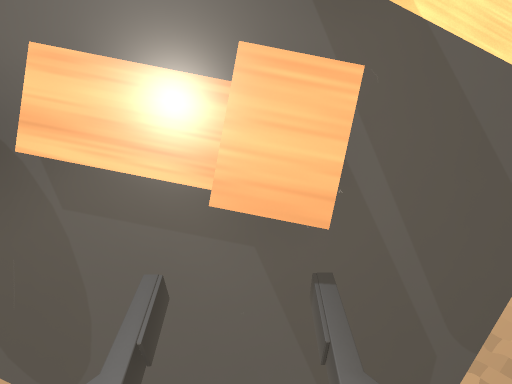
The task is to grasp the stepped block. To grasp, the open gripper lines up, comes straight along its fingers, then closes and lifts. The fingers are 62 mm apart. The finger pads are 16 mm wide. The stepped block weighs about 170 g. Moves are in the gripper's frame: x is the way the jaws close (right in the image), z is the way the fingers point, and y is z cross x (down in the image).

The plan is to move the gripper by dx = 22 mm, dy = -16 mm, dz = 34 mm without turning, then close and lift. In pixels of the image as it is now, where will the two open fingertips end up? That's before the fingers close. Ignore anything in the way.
(221, 208) and (348, 206)

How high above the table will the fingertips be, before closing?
29 mm

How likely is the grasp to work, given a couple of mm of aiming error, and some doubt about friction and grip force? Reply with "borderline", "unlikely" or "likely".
borderline

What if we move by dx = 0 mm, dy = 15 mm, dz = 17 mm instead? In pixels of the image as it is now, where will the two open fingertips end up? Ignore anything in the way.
(180, 278) and (303, 276)
